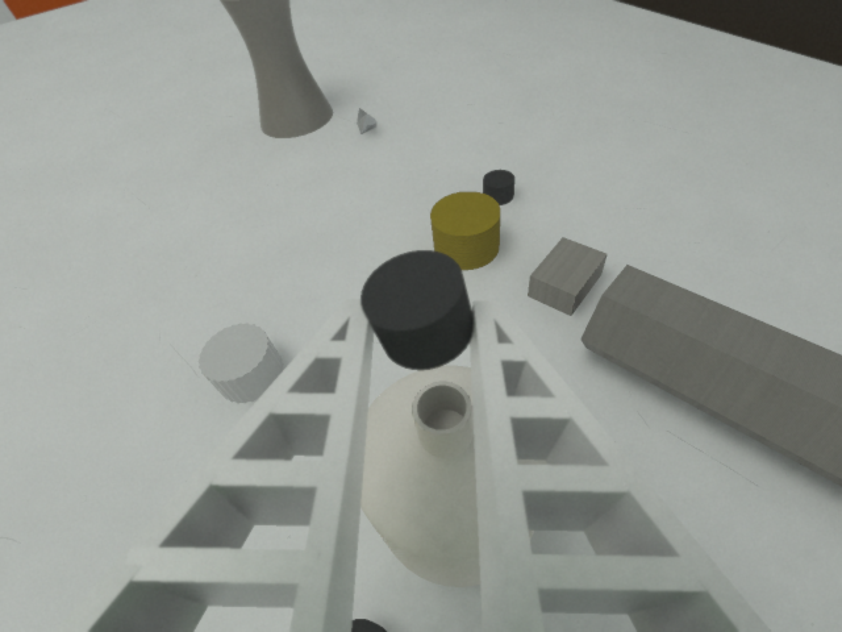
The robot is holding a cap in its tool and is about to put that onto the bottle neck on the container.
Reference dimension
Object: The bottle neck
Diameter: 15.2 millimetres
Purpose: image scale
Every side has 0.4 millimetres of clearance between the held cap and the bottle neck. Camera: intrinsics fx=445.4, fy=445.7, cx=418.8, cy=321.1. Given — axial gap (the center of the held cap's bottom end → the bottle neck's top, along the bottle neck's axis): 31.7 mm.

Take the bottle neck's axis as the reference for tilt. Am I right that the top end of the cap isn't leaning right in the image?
Yes
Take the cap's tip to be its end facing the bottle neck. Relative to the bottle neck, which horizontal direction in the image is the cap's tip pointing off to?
Right
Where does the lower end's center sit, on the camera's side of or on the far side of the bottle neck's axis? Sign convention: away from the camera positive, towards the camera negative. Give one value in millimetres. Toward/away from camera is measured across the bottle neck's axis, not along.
0.1
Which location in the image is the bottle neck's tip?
[441, 406]
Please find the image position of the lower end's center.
[427, 330]
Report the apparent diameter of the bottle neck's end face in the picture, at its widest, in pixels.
60
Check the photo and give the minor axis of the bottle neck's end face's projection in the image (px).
54
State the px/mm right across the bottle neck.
4.0
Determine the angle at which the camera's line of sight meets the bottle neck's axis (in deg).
28
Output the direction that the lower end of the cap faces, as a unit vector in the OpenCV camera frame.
[0.25, 0.61, 0.76]
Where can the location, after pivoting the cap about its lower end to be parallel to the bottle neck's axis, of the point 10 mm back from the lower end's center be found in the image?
[422, 296]
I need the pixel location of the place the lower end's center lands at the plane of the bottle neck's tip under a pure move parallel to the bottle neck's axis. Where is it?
[440, 406]
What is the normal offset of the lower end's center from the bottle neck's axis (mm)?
0.3
